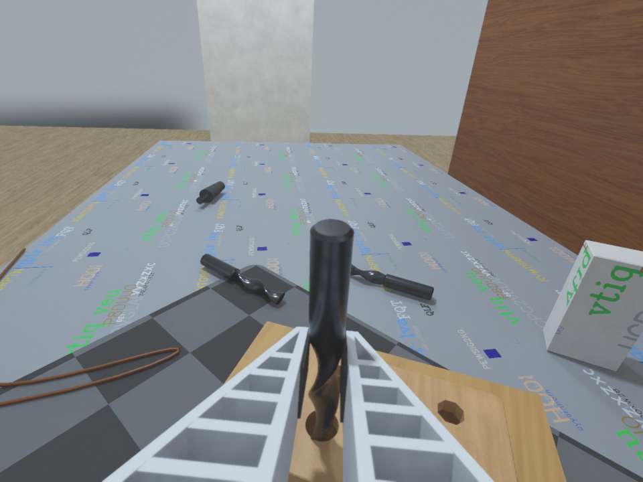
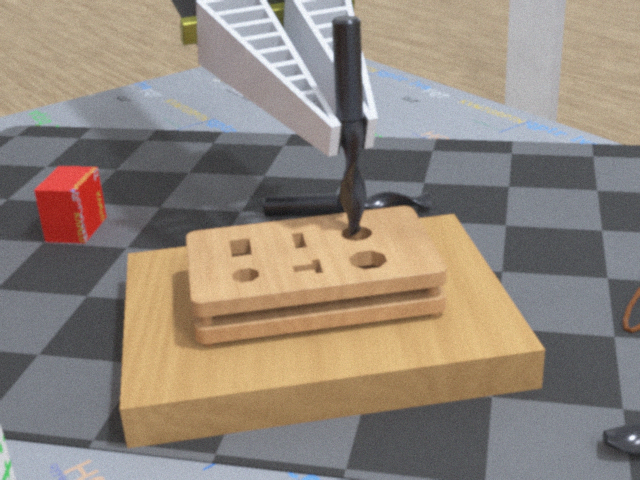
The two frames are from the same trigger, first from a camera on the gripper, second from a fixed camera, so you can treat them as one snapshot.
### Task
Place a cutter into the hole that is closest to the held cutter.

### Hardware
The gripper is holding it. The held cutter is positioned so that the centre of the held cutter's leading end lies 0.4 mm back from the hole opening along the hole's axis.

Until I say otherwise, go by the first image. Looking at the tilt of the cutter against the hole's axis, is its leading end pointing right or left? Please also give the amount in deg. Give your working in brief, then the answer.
Leading end at (321, 429)
50 mm back along its center line: (325, 349)
If it were straight, that would be at (328, 345)
The difference has a component of 2.5 px left
At about 2.76 px/mm, that's 2.5 / 2.76 = 0.9 mm
Its rear end leans asin(0.9 / 50) = 1° that way, so its leading end points right
Answer: right, 1°
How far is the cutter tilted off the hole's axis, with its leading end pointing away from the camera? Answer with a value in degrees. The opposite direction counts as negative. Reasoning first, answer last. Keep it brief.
If it were straight, the cutter would be seen about 32° from end-on
It's seen about 30° from end-on
Its rear end leans 32 - 30 = 2° closer to the camera, so its leading end points farther from the camera
Answer: 2
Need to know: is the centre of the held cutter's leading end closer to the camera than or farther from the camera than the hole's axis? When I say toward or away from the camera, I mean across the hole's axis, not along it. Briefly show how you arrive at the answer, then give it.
The first image: leading end at (321, 429), hole at (322, 424)
The second image: leading end at (354, 230), hole at (356, 233)
Let g be the gap along the axis, d the offset away from the first image's camera, and s the offset to the right in the first image
s ≈ 0.1 mm
In the first image it looks -1.7 mm out along the axis: 0.54 g + 0.84 d = -1.7
In the second image it looks 1.4 mm out along the axis: 0.88 g - 0.43 d - 0.19 s = 1.4
Solving: g = 0.5 mm, d = -2.3 mm
Answer: closer
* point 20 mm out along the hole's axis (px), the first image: (324, 394)
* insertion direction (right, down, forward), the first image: [-0.05, 0.88, 0.47]
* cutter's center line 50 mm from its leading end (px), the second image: (350, 130)
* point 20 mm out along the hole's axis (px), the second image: (355, 195)
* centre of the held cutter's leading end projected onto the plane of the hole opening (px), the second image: (354, 231)
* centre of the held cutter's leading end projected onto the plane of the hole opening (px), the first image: (321, 429)
